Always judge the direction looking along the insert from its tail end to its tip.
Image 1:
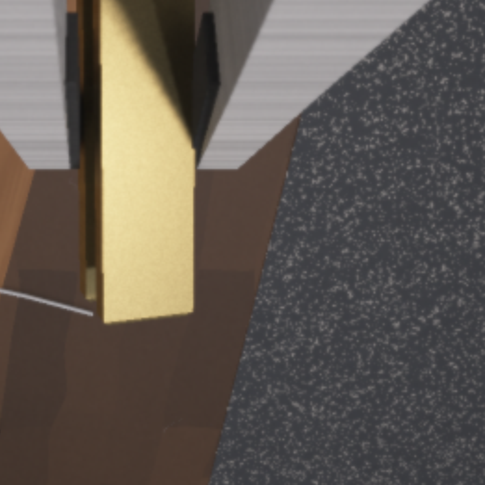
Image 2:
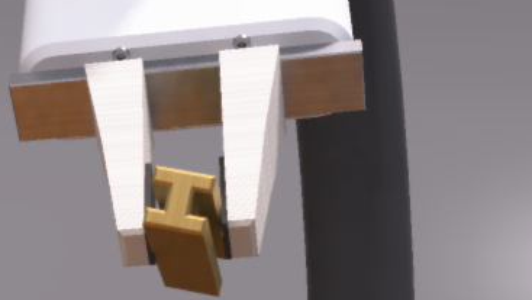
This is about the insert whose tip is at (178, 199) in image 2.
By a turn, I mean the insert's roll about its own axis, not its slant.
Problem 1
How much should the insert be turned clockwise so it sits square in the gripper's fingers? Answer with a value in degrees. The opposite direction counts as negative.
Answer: 16

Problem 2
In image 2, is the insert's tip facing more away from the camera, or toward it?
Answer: Toward

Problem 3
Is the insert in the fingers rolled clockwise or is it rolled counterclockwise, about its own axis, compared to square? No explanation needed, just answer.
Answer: Counterclockwise
